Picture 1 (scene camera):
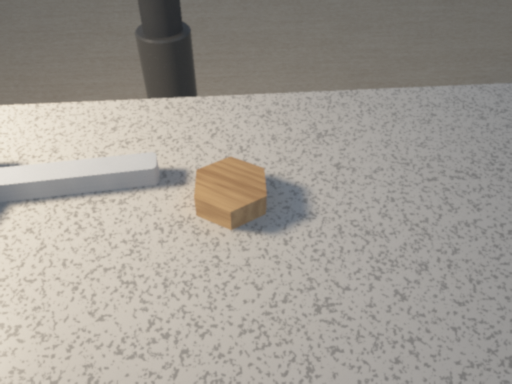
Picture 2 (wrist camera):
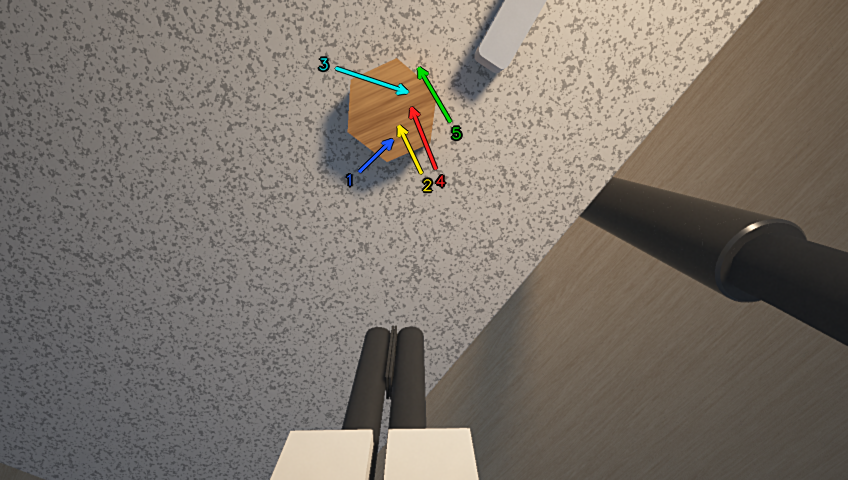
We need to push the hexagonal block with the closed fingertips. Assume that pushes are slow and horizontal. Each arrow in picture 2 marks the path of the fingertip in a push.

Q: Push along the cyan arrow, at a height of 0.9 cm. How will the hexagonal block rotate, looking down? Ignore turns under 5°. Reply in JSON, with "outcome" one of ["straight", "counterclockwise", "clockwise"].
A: {"outcome": "clockwise"}
